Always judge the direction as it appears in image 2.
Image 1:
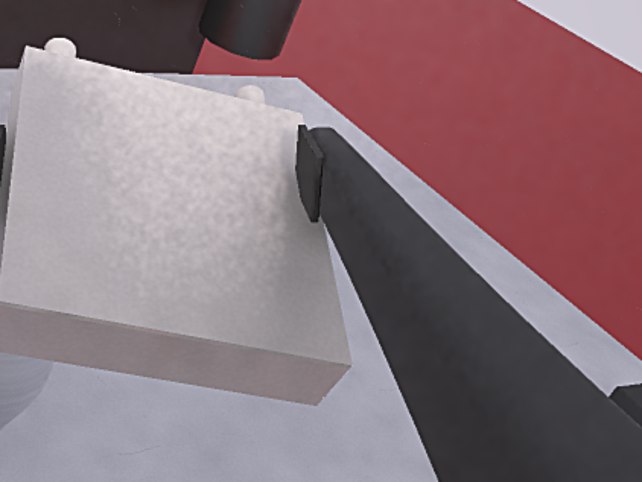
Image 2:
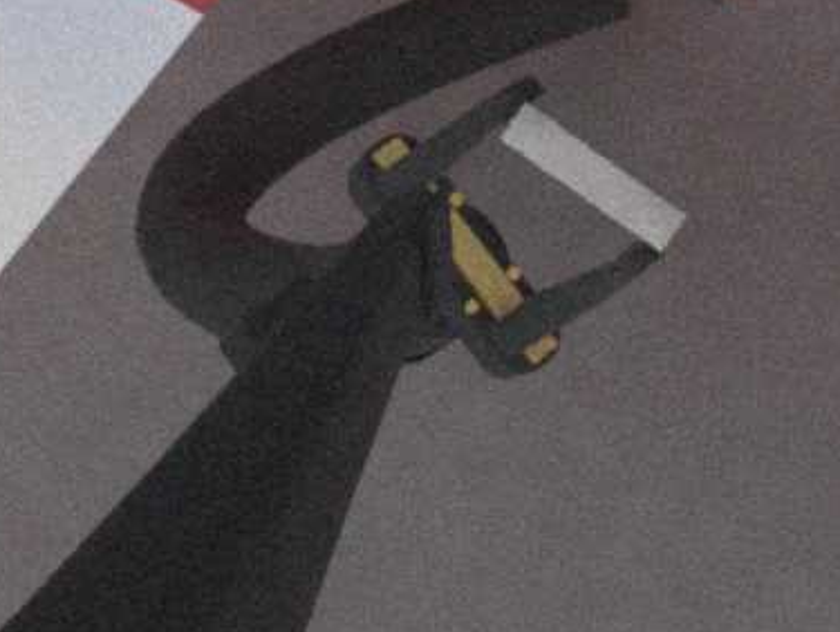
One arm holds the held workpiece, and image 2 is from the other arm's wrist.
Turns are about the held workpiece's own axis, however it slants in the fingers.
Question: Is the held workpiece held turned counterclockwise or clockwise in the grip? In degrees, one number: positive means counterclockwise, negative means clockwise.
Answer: 17.8
